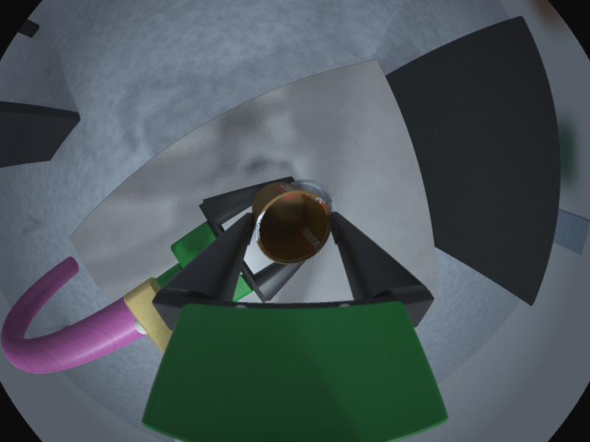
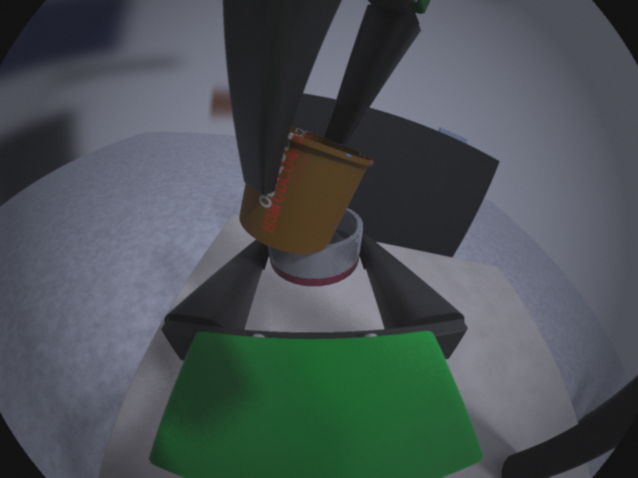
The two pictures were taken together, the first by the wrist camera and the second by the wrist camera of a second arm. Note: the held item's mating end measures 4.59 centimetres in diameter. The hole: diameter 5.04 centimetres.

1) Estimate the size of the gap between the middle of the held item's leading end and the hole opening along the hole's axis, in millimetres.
8
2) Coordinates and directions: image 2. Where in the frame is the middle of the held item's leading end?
(285, 224)
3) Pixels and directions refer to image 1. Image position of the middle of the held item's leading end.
(279, 209)
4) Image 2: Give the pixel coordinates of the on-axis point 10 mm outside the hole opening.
(313, 205)
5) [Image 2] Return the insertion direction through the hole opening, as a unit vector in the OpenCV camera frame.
[0.00, 0.84, 0.54]
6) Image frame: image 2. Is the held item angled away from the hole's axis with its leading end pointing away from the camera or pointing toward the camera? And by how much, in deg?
2° toward
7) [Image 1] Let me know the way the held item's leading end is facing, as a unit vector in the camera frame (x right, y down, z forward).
[-0.31, -0.36, 0.88]
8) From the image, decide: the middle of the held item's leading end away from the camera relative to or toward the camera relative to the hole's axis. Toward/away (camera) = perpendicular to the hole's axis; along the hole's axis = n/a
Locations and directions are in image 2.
toward
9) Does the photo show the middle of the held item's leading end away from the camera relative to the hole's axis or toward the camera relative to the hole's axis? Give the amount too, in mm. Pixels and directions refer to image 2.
18 mm toward
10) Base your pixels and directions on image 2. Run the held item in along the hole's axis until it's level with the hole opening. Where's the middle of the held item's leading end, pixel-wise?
(286, 239)
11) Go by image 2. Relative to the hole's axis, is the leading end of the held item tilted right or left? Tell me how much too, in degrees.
20° left
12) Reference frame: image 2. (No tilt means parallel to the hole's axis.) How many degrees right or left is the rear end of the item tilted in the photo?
20° right.
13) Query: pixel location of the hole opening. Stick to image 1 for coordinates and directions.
(305, 211)
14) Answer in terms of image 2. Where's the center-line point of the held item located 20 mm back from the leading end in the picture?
(298, 187)
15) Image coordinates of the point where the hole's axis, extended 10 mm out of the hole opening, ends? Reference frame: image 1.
(307, 211)
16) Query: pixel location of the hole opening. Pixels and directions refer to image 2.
(314, 221)
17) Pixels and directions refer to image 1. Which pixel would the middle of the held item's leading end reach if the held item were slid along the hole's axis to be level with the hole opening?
(278, 208)
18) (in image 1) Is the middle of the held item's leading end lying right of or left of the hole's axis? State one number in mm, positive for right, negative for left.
-23
